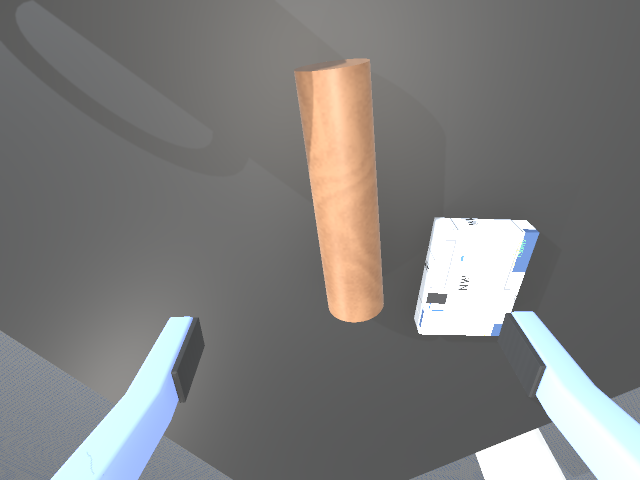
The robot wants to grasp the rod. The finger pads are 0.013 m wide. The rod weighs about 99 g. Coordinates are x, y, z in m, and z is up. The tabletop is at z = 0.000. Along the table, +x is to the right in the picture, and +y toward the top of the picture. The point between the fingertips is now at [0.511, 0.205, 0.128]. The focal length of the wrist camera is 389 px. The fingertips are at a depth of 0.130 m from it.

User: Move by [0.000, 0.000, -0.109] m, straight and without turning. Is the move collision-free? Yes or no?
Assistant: Yes

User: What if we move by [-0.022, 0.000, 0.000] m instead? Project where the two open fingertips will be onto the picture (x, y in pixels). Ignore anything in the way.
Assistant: [135, 332] and [435, 327]

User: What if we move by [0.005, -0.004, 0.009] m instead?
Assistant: [211, 360] and [524, 355]

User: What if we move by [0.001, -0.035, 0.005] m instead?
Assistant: [215, 411] and [487, 407]

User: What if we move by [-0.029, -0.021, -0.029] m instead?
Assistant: [158, 321] and [392, 317]
